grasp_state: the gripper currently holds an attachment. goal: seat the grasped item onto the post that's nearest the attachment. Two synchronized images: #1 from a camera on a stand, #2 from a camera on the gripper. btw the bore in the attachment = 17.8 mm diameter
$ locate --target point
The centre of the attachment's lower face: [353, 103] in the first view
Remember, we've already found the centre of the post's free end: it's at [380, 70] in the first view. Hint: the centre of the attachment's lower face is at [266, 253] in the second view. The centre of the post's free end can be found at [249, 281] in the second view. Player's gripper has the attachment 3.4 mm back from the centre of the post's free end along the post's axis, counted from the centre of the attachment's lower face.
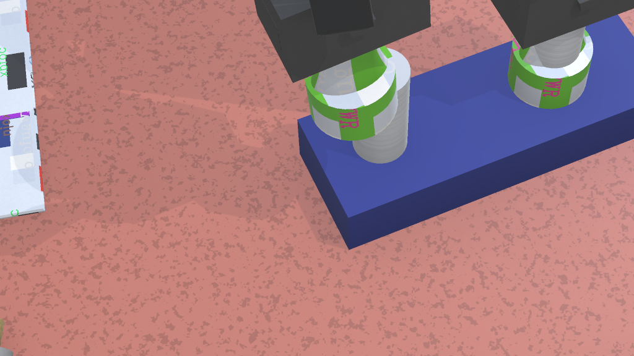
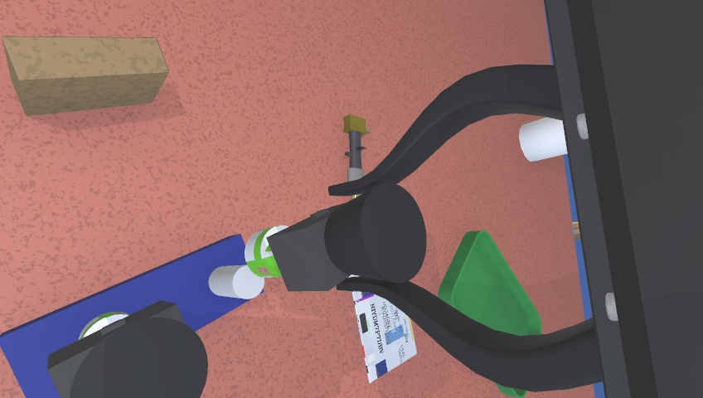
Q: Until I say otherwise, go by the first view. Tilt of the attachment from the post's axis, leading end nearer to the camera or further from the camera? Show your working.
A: If it were straight, the attachment would be seen about 35° from end-on
It's seen about 33° from end-on
Its rear end leans 35 - 33 = 2° nearer to the camera, so its leading end points further from the camera
=> Further
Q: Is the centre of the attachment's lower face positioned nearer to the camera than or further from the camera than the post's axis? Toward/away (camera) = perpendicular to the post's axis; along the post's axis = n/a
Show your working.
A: The first view: leading end at [353, 103], post at [380, 70]
The second view: leading end at [266, 253], post at [249, 281]
Let g be the gap along the axis, d the offset away from the first view's camera, and s the offset to the right in the first view
s ≈ -7.7 mm
In the first view it looks -9.3 mm out along the axis: 0.6 g + 0.8 d + 0.01 s = -9.3
In the second view it looks -14.7 mm across the axis (down is positive): 1.0 d + 0.09 s = -14.7
Solving: g = 3.3 mm, d = -14.0 mm
=> Nearer
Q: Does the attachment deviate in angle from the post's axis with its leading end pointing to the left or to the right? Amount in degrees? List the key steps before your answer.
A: Leading end at [353, 103]
30 mm back along its center line: [345, 40]
If it were straight, that would be at [352, 37]
The difference has a component of 7.0 px to the left
At about 3.84 px/mm, that's 7.0 / 3.84 = 1.8 mm
Its rear end leans asin(1.8 / 30) = 3° that way, so its leading end points to the right
=> 3 degrees right
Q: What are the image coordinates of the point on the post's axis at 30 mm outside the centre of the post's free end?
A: [382, 3]
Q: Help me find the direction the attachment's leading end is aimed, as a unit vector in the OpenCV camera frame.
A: [0.09, 0.50, 0.86]
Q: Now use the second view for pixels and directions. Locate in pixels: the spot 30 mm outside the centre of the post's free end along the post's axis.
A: [277, 282]
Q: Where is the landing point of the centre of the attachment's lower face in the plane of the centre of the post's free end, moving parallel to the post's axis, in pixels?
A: [263, 253]
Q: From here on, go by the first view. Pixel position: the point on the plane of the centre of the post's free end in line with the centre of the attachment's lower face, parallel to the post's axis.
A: [353, 110]
